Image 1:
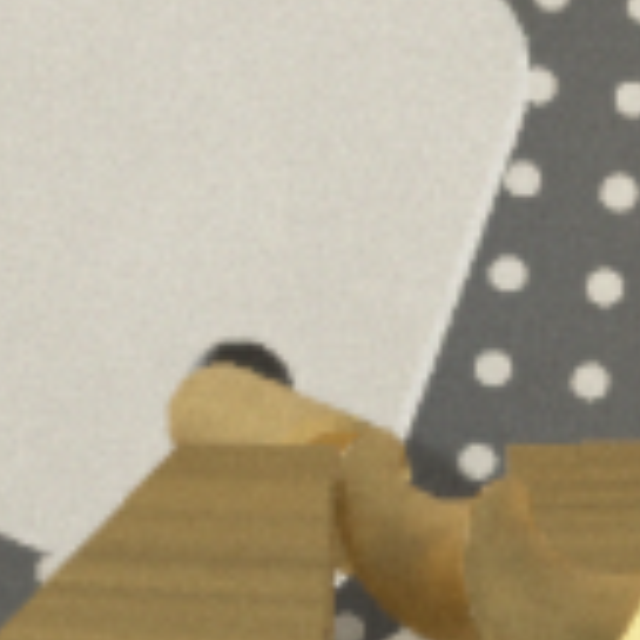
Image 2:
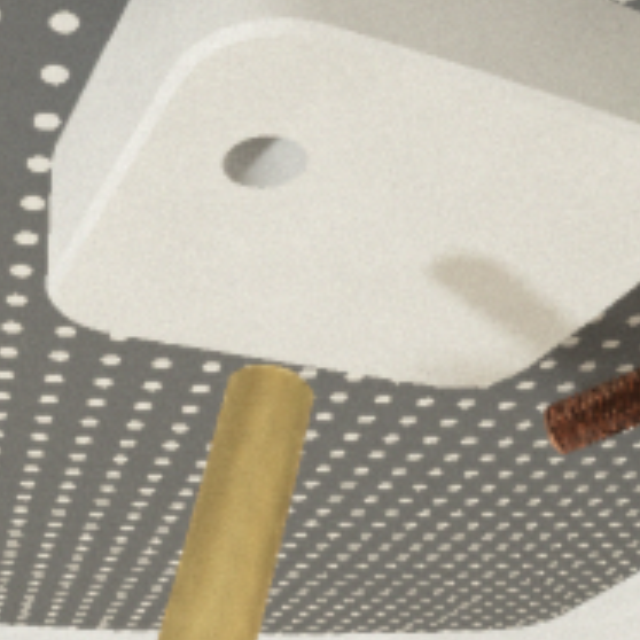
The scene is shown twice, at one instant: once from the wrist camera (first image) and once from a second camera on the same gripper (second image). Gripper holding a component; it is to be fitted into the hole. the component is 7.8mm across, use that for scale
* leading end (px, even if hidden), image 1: [221, 418]
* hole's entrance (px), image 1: [239, 392]
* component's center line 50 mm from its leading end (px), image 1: [424, 535]
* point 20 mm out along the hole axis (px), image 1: [213, 413]
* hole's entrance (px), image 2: [265, 162]
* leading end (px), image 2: [272, 382]
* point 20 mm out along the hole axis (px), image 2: [280, 338]
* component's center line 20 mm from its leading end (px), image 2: [220, 592]
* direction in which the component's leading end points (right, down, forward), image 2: [0.27, -0.80, 0.54]
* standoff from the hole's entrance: 24.4 mm
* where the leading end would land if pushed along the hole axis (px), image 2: [255, 162]
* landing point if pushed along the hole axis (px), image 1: [252, 392]
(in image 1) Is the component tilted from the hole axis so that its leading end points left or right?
left
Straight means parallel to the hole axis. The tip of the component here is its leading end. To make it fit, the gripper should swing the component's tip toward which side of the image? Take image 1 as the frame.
Right
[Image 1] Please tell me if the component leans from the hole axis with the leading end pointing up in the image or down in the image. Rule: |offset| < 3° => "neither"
neither
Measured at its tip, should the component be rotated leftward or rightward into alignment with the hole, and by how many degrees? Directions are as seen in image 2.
Leftward, 16°
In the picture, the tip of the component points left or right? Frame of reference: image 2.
right
